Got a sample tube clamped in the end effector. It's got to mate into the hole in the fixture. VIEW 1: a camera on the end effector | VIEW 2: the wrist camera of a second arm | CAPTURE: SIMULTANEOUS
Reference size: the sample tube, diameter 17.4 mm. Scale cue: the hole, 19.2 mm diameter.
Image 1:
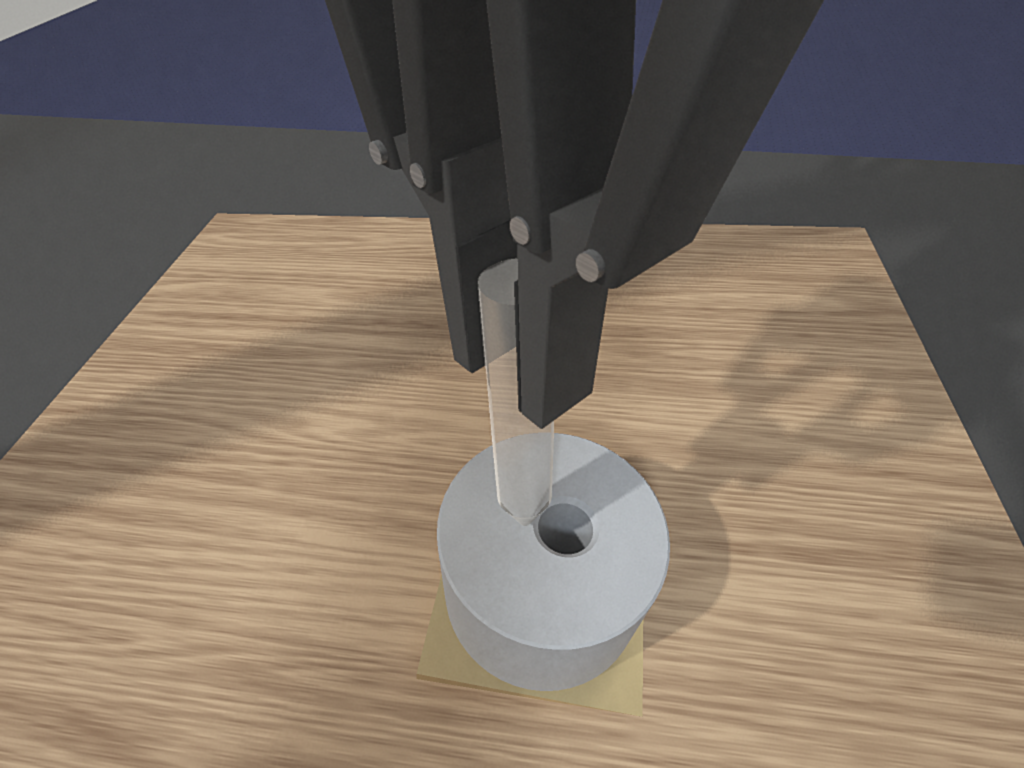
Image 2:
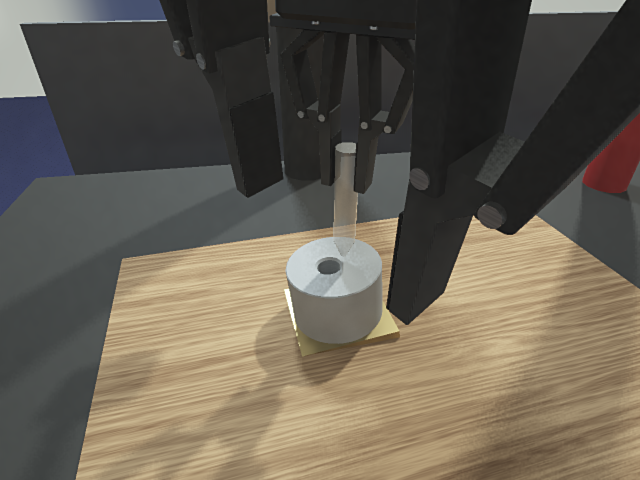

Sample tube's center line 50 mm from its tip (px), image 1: [522, 421]
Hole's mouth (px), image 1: [566, 525]

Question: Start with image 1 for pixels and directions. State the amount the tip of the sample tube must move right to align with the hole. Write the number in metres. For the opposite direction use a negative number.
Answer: 0.0140

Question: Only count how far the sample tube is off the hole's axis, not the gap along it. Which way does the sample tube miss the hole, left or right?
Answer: left
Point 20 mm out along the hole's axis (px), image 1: [573, 496]
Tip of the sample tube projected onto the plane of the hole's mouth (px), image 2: [343, 259]
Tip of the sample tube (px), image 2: [343, 255]
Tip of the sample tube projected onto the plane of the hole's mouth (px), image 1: [524, 526]
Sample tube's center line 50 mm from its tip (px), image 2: [345, 204]

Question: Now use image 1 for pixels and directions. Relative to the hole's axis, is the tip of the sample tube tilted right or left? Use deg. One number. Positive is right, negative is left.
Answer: 5

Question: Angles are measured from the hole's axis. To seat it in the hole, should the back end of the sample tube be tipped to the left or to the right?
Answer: right
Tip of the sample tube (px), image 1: [525, 520]

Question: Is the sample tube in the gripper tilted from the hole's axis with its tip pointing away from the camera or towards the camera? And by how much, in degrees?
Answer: Towards, 3°

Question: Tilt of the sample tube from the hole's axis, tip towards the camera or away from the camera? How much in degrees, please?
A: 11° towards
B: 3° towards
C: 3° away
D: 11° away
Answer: B
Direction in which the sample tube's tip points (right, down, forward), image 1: [0.03, 0.71, 0.70]

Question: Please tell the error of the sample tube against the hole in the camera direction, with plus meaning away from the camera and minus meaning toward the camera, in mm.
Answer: -3.5 mm
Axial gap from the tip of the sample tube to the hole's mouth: 0.0049 m
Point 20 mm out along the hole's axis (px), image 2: [326, 246]
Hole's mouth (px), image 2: [328, 265]

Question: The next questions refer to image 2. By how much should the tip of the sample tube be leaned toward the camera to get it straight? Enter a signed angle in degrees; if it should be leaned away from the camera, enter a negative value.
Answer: 3°

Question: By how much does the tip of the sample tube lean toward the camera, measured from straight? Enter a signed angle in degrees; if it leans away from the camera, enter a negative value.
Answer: -3°
